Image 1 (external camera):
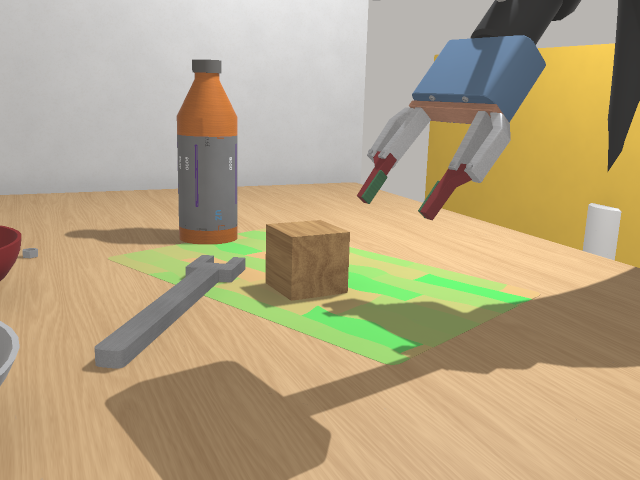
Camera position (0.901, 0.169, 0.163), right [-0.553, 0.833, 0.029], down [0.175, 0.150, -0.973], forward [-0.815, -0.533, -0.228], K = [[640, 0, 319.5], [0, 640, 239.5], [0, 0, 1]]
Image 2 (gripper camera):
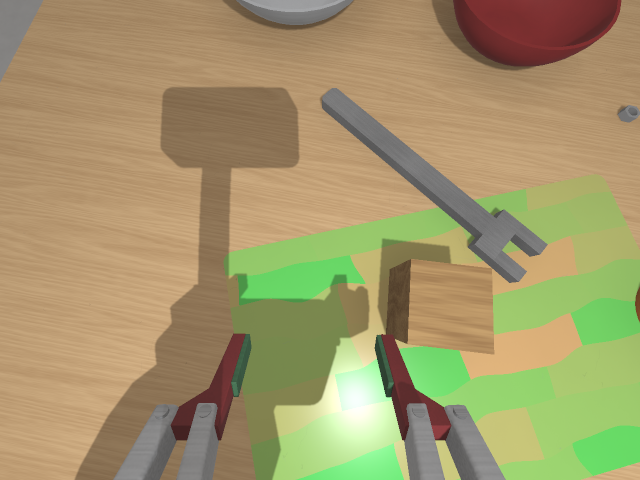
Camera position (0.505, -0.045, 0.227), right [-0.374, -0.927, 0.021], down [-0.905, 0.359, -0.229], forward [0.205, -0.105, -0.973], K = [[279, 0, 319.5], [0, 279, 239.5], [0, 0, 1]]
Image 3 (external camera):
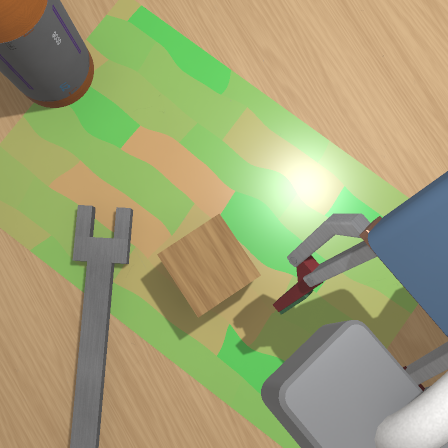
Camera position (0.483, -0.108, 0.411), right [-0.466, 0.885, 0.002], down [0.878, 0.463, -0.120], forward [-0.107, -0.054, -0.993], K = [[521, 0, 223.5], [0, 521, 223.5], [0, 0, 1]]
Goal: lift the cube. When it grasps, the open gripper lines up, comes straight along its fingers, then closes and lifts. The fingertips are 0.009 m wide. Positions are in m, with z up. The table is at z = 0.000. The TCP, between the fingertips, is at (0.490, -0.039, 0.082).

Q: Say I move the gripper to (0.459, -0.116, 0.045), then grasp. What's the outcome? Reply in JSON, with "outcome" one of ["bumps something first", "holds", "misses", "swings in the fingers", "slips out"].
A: {"outcome": "holds"}
